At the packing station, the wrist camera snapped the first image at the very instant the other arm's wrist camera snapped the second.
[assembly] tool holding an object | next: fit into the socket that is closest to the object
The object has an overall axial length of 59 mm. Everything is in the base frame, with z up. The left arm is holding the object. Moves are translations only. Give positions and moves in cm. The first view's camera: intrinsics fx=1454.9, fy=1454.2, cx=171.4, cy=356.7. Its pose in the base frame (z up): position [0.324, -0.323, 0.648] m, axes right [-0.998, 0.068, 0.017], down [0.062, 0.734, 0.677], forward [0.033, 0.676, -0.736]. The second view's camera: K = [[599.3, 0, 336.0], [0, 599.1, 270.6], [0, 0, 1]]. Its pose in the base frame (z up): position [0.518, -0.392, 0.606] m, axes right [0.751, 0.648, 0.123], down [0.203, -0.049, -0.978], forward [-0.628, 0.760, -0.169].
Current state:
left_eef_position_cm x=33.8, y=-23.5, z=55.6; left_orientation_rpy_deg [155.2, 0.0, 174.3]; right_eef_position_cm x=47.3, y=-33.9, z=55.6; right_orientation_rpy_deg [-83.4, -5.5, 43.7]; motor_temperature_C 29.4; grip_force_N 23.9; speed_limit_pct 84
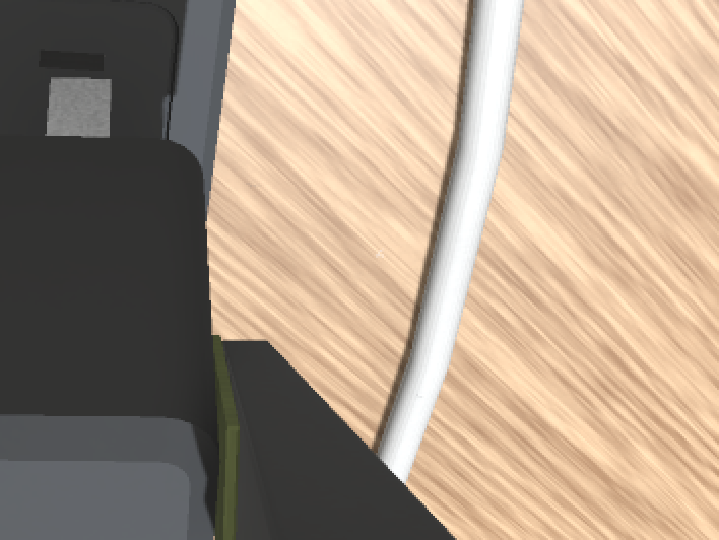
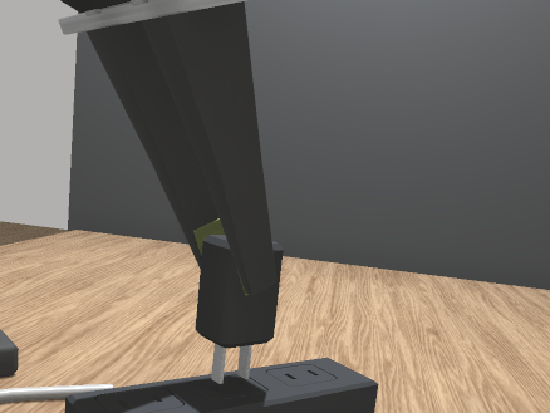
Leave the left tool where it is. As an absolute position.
x=33.8, y=-23.5, z=55.6
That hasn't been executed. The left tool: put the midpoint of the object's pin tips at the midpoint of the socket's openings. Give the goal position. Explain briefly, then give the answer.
Now at x=33.8, y=-23.5, z=55.6
Move by x=0.1, y=-0.1, z=-0.2
x: 33.8 + 0.1 = 33.9
y: -23.5 - 0.1 = -23.6
z: 55.6 - 0.2 = 55.4
Answer: x=33.9, y=-23.6, z=55.4
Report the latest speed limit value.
84%
